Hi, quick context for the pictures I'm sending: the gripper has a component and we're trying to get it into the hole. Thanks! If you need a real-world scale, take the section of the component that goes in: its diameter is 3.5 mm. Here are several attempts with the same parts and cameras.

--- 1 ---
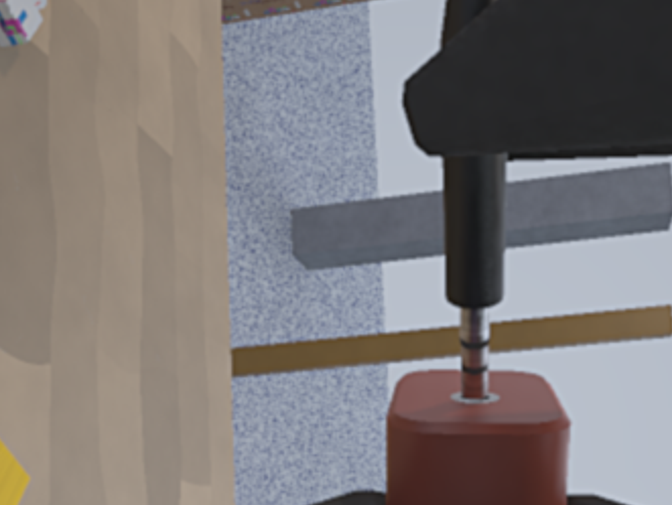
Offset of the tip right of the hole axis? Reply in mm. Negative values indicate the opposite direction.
0

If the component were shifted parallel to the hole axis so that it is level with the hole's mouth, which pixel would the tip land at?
[474, 400]

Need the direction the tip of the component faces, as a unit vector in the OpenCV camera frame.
[0.03, 0.81, 0.59]

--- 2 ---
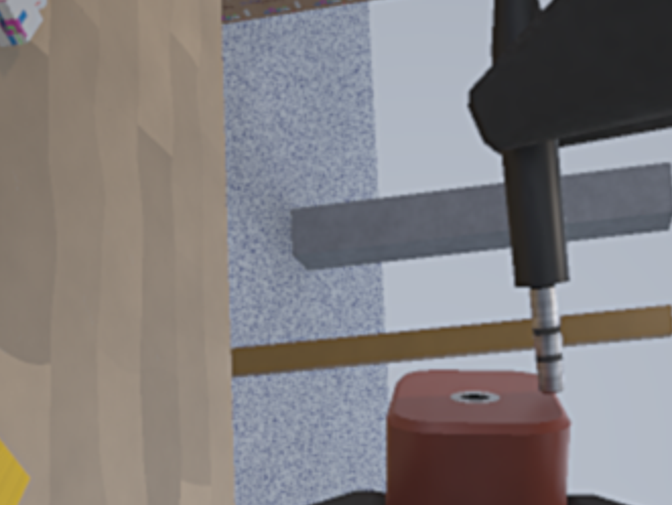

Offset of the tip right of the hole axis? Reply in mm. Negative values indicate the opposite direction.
10

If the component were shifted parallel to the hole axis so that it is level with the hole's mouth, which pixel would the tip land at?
[551, 398]

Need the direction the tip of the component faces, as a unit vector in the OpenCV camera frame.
[0.13, 0.96, 0.26]
